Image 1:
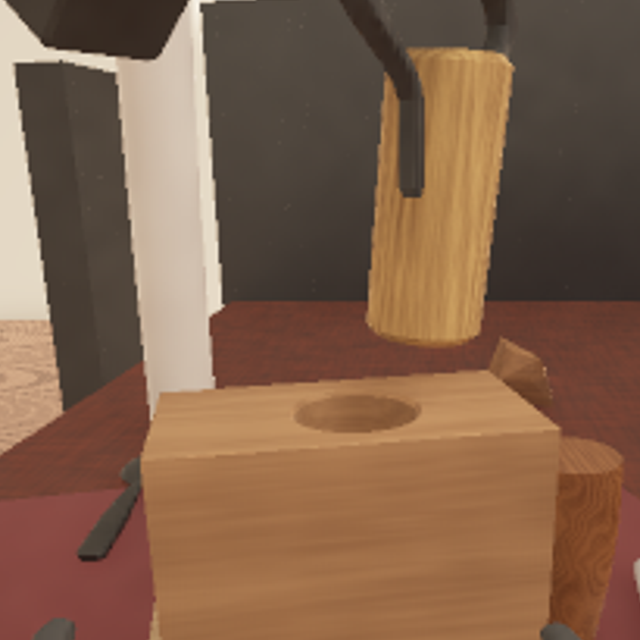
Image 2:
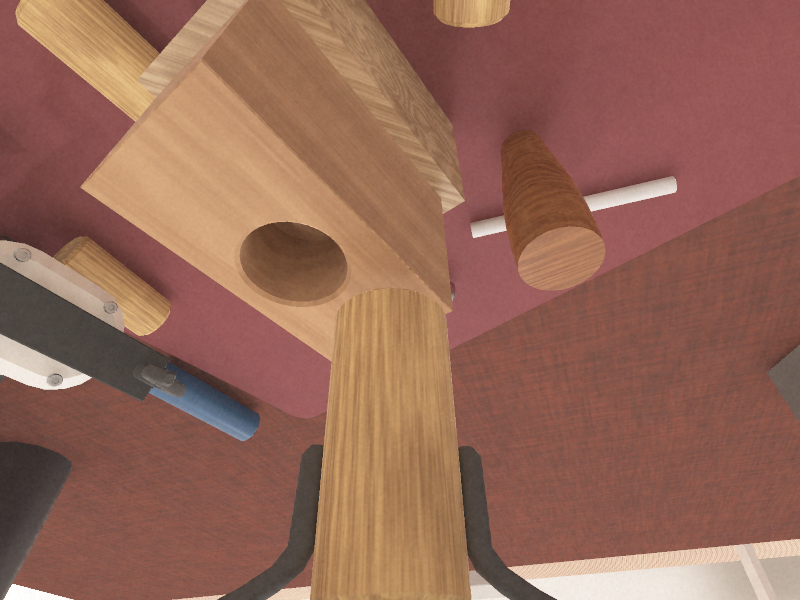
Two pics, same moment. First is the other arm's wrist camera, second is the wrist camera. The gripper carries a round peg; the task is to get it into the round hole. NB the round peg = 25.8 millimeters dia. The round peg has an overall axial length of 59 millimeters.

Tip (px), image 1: (422, 333)
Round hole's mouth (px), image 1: (355, 409)
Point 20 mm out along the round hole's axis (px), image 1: (353, 316)
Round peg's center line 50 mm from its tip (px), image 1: (445, 100)
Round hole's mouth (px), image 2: (293, 267)
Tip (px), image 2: (390, 317)
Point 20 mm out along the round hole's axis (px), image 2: (279, 330)
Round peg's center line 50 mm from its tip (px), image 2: (390, 554)
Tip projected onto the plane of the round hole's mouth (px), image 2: (391, 282)
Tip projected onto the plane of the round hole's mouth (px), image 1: (421, 382)
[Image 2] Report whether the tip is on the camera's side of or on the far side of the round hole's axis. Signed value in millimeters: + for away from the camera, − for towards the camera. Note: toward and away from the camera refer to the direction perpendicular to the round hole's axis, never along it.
1
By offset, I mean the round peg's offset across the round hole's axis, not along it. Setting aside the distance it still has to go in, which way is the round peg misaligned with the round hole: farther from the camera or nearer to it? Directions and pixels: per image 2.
Farther
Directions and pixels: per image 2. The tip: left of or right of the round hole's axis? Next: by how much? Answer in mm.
Right, 24 mm
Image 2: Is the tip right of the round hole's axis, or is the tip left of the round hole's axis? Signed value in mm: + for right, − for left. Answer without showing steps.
24
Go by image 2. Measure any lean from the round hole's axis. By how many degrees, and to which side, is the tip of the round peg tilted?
1.6° to the left
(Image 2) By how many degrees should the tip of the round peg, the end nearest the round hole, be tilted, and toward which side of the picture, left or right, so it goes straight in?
1.6° to the right
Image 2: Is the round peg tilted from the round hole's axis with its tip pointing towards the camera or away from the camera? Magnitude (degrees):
Towards, 5.2°
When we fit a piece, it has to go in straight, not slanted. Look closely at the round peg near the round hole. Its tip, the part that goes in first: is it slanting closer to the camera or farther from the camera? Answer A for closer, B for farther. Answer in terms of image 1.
B
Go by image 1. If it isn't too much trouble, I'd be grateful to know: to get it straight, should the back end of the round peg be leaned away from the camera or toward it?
Away
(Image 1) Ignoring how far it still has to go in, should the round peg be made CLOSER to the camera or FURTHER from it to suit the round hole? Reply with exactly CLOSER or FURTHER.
CLOSER
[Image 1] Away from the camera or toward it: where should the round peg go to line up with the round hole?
Toward it
